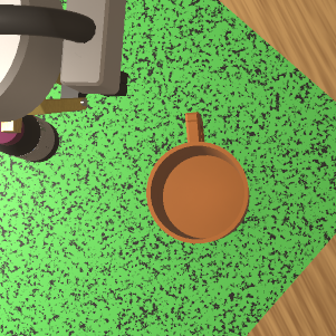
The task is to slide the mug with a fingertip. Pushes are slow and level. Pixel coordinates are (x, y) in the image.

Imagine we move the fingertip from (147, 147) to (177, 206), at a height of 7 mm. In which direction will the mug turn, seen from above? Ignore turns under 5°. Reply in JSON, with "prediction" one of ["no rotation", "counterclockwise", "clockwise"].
{"prediction": "counterclockwise"}
